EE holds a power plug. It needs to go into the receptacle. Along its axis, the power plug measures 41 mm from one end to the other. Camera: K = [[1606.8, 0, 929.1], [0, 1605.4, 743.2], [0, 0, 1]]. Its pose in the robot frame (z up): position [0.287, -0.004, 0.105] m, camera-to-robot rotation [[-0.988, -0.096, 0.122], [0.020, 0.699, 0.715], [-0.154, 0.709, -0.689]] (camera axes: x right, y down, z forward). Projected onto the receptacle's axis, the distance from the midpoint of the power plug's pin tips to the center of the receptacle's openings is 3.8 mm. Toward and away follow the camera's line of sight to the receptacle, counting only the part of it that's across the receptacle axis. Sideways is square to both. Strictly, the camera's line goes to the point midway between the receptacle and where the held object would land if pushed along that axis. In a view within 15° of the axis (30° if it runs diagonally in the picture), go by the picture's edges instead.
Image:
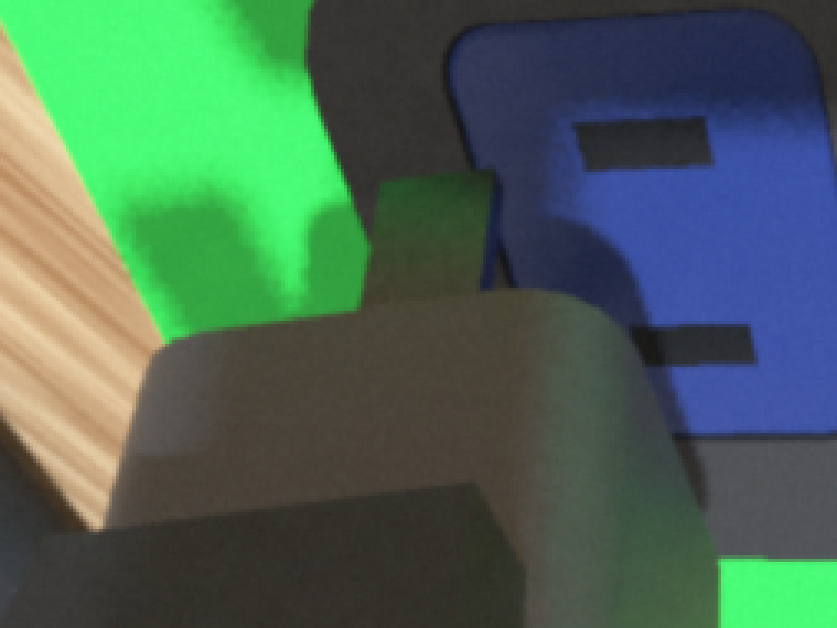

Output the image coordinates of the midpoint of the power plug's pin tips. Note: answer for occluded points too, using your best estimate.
(486, 270)
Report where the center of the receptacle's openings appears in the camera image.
(669, 249)
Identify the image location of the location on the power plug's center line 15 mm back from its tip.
(460, 471)
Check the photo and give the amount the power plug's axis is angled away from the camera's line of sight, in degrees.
43.3 degrees
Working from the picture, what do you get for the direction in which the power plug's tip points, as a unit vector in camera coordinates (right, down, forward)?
[-0.05, -0.85, 0.52]
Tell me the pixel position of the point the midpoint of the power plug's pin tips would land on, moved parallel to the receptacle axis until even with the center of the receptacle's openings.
(508, 237)
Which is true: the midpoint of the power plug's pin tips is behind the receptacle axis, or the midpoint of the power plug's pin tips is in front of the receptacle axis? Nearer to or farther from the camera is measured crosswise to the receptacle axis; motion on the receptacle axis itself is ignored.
Behind
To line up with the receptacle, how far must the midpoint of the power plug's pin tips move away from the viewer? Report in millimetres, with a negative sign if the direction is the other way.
-5.7
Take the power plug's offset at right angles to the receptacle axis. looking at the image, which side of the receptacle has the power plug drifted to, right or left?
left
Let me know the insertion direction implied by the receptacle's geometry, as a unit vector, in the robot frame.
[0.00, 0.00, -1.00]
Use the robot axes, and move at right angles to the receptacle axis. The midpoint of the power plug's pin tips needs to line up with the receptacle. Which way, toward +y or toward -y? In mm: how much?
+y, 0.1 mm
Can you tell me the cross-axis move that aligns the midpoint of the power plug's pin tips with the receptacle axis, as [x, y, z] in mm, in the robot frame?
[-9.8, 0.1, 0.0]
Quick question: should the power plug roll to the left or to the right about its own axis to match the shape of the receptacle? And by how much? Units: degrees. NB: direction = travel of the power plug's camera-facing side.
0.0 degrees
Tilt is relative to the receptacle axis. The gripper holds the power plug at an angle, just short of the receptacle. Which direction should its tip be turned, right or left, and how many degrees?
Right, 17.1 degrees
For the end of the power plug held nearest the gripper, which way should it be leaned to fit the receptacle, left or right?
left
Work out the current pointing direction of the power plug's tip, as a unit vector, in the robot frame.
[0.20, -0.23, -0.95]
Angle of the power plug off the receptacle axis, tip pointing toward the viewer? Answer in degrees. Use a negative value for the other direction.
3.9
